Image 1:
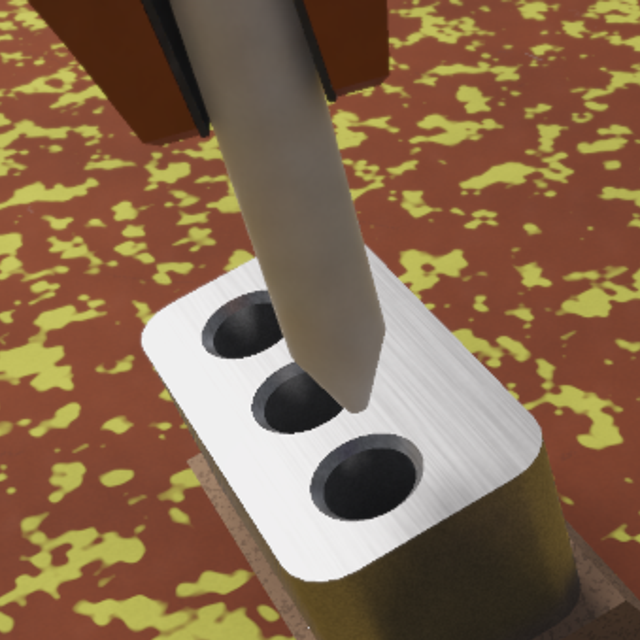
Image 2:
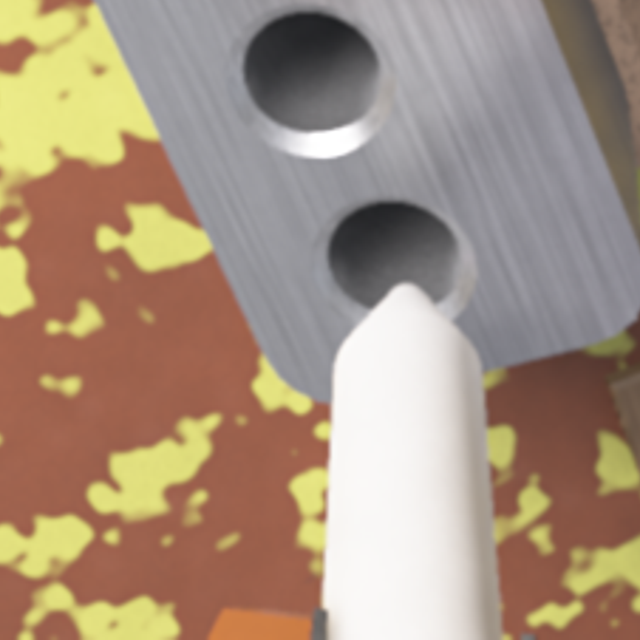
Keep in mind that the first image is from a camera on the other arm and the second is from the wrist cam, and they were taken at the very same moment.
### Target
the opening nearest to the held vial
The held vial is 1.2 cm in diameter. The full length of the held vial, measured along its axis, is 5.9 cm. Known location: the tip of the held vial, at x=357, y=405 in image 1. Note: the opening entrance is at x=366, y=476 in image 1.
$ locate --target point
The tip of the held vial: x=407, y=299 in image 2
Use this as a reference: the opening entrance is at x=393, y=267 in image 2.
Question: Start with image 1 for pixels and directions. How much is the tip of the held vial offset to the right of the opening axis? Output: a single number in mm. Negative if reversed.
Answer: 2.4

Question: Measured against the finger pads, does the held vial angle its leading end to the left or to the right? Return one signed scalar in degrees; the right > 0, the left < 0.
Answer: -4

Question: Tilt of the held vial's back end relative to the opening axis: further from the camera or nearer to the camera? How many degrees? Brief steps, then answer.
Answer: Leading end at x=357, y=405
30 mm back along its center line: x=294, y=195
If it were straight, that would be at x=276, y=205
The difference has a component of 3.8 px further from the camera
At about 5.04 px/mm, that's 3.8 / 5.04 = 0.8 mm
Its back end leans asin(0.8 / 30) = 2° that way, so its leading end points nearer to the camera
So: 2° further

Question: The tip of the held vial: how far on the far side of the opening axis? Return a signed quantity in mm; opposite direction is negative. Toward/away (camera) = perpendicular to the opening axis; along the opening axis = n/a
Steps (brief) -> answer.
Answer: Image 1: leading end at x=357, y=405, opening at x=366, y=476
Image 2: leading end at x=407, y=299, opening at x=393, y=267
Let g be the gap along the axis, d the offset away from image 1's camera, and s the offset to the right in image 1
s ≈ 2.4 mm
In image 1 it looks 8.6 mm out along the axis: 0.73 g + 0.69 d - 0.01 s = 8.6
In image 2 it looks 2.5 mm out along the axis: 0.58 g - 0.78 d - 0.22 s = 2.5
Solving: g = 9.1 mm, d = 2.9 mm
So: 2.9

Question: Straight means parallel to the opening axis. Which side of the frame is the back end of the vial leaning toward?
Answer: Right

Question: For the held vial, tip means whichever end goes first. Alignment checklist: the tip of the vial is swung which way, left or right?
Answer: left
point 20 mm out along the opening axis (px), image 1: x=317, y=361
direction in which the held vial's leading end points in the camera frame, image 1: [0.20, 0.66, 0.73]
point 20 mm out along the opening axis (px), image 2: x=377, y=414
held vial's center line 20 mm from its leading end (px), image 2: x=409, y=452
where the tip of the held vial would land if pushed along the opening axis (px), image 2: x=413, y=238
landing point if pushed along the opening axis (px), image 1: x=377, y=455

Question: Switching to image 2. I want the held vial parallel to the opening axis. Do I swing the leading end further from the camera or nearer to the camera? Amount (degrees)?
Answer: 2° nearer

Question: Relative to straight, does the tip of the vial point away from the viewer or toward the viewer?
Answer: away
